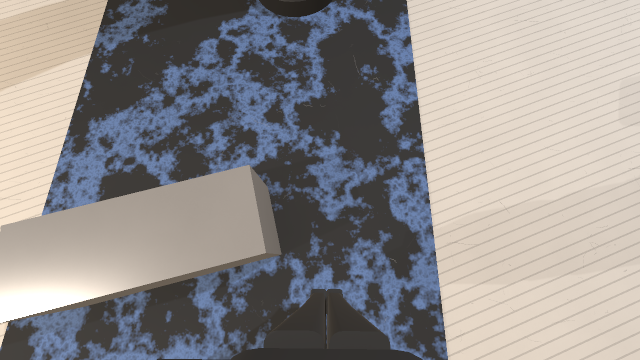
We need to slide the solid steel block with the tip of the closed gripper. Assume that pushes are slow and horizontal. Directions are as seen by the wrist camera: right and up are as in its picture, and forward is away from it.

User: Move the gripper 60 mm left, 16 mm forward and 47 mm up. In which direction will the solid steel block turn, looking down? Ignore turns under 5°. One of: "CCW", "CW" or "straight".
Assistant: CCW

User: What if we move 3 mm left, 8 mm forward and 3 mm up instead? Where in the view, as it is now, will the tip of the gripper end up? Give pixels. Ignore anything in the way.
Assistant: (321, 293)

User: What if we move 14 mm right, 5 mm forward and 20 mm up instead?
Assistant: (348, 268)
